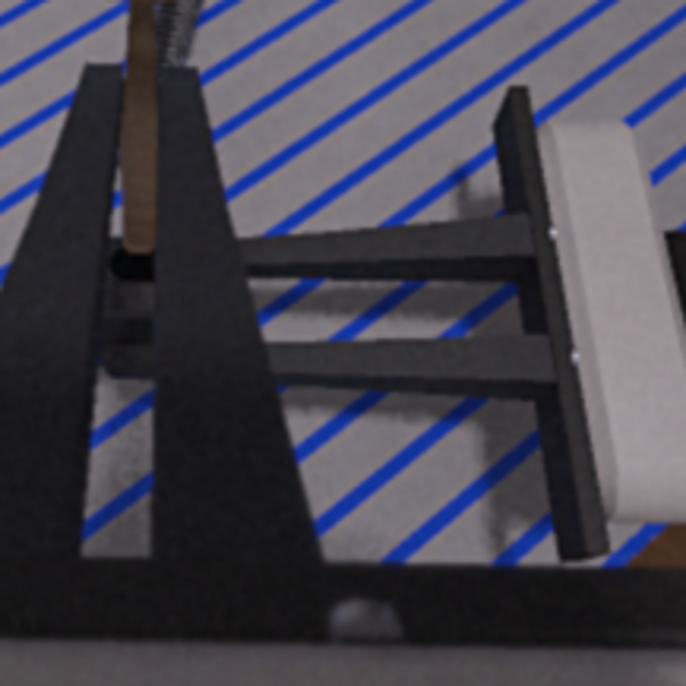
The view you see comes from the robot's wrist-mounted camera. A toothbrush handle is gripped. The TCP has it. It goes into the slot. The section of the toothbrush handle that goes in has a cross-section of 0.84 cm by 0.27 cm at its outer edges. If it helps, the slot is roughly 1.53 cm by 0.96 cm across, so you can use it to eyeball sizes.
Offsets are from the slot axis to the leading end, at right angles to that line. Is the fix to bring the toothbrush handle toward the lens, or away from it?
Toward the lens, 2.1 mm.

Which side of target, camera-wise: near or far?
Far.

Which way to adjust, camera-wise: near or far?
Near.
